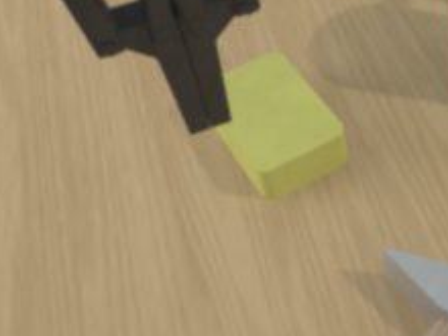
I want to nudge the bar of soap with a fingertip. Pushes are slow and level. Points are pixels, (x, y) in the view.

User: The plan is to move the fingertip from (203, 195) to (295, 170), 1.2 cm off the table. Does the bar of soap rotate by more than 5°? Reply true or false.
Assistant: true
